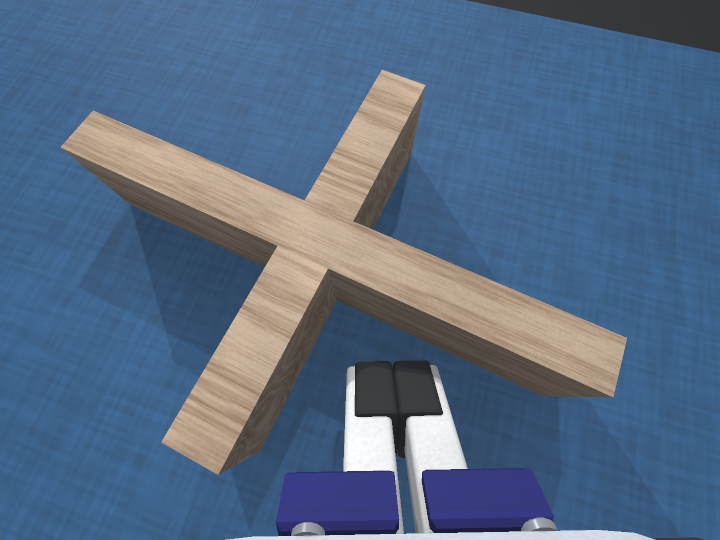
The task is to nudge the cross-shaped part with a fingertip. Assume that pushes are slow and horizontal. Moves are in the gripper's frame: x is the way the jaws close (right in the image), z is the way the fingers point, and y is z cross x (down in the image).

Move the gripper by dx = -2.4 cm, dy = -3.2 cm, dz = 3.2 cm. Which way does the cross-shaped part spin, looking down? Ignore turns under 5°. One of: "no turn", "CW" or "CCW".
no turn
